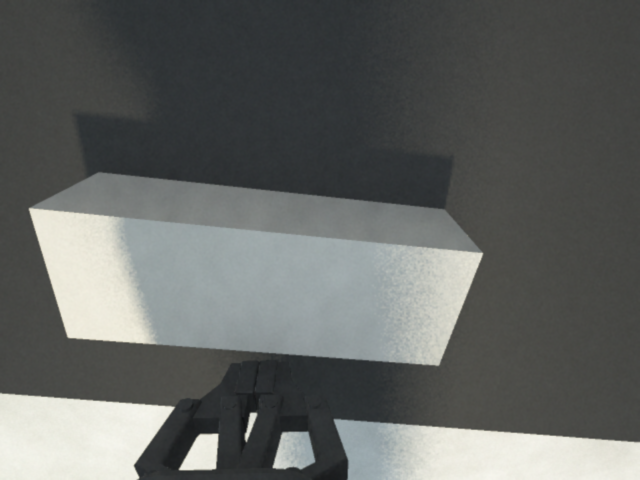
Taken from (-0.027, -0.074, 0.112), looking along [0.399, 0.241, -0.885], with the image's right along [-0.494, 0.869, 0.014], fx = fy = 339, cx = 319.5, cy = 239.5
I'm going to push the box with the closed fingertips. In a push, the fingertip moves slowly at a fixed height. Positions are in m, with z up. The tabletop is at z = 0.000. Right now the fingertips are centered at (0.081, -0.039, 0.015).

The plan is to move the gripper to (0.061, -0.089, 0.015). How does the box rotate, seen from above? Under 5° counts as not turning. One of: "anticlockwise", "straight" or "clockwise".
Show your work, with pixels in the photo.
The push goes from (261, 370) to (154, 285).
In the photo, it goes mostly left.
The center of mass is at (269, 269).
The push's line passes below the center of mass.
Pushing left, below the center of mass, turns it clockwise.
Answer: clockwise

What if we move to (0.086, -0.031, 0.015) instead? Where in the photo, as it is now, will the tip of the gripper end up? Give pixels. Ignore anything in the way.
(272, 383)

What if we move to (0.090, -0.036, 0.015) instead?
(258, 385)

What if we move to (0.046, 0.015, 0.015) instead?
(418, 361)
